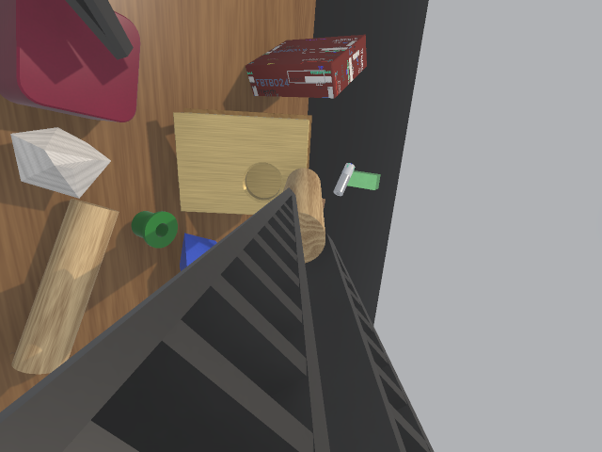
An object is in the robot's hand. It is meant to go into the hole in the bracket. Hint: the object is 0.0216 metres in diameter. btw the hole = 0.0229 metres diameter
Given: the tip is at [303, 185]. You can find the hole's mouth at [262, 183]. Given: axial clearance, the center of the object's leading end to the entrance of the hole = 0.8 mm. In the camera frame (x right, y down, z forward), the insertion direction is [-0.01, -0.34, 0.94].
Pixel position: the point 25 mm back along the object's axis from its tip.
[302, 196]

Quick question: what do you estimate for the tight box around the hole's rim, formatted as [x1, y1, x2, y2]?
[244, 164, 281, 200]

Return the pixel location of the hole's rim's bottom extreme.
[263, 200]

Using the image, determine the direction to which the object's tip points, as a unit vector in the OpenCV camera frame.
[0.03, -0.37, 0.93]

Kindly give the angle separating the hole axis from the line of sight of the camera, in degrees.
13

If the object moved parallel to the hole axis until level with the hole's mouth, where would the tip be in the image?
[303, 184]

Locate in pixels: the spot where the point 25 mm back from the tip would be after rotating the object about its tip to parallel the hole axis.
[304, 194]

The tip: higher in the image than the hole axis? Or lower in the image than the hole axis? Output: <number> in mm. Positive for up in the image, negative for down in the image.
-1.3

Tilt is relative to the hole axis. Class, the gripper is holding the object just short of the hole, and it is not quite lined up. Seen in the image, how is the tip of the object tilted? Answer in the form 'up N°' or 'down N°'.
up 2°

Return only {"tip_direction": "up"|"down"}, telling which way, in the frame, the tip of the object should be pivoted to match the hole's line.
{"tip_direction": "down"}

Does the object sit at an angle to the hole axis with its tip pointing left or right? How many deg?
3° right

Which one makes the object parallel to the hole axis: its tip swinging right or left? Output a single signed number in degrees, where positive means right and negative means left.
-3
